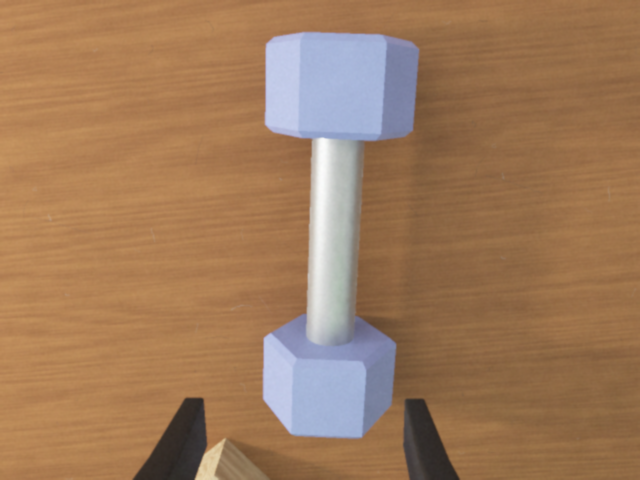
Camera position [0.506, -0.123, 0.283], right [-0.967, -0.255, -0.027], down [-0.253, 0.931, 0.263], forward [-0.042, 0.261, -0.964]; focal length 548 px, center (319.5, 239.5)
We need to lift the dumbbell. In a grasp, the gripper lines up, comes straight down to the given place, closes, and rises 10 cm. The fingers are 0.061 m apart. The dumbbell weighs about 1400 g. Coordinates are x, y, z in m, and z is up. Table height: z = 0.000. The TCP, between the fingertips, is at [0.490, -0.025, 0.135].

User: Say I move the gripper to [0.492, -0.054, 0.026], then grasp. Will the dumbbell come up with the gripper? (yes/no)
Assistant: yes
